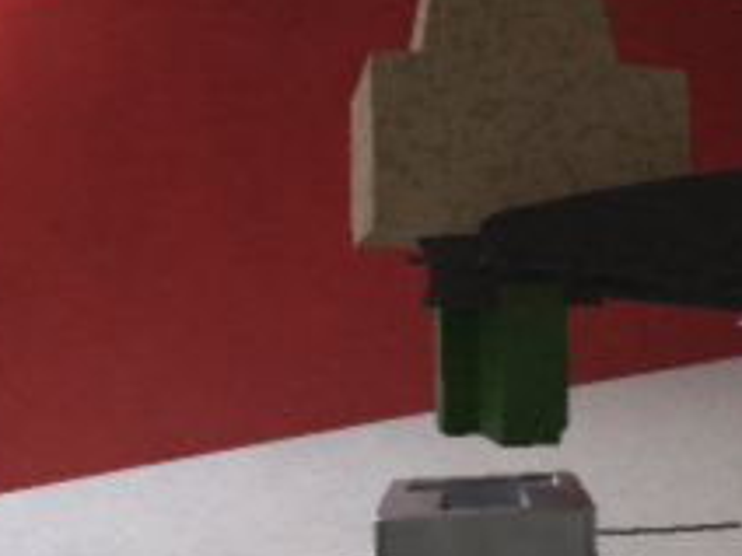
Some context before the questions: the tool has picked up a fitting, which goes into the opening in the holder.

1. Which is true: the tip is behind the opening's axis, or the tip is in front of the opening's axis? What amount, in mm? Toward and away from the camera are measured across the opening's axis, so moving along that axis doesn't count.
Unclear from this view: probably between 6.0 mm in front and 7.0 mm behind. A closer look or another angle would help.

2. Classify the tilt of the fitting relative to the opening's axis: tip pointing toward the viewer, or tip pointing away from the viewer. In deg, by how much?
0°

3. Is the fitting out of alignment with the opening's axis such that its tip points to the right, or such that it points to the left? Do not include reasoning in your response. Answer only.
left

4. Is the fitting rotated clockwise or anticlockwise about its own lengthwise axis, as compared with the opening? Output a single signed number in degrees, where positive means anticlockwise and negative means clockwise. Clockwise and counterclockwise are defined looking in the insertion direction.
13

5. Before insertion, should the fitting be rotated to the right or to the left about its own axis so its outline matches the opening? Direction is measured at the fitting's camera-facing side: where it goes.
left
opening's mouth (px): [483, 491]
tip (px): [513, 438]
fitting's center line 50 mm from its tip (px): [510, 129]
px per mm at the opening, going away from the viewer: 1.2
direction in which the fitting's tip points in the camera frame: [0.01, 0.99, 0.14]
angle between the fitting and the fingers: 87°
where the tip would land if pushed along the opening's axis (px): [515, 488]
